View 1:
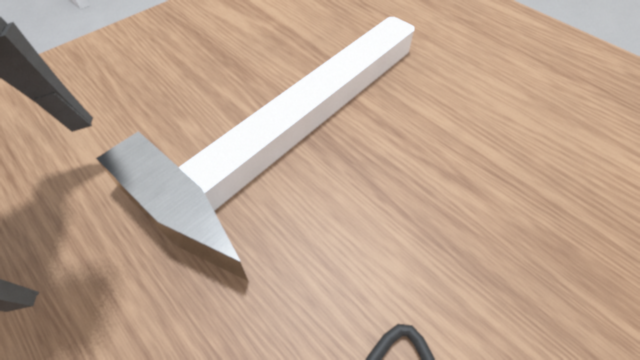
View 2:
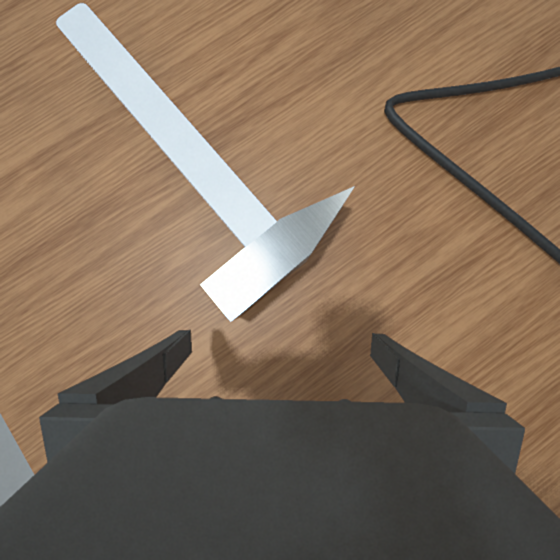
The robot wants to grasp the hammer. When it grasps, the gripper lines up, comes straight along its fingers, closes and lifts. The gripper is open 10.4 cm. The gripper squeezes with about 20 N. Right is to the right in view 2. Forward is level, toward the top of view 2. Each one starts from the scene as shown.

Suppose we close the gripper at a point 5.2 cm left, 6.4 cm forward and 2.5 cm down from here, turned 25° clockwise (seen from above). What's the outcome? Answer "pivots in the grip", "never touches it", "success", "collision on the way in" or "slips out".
collision on the way in

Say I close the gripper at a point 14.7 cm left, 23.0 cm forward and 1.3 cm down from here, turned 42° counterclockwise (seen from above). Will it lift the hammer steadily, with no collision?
No.
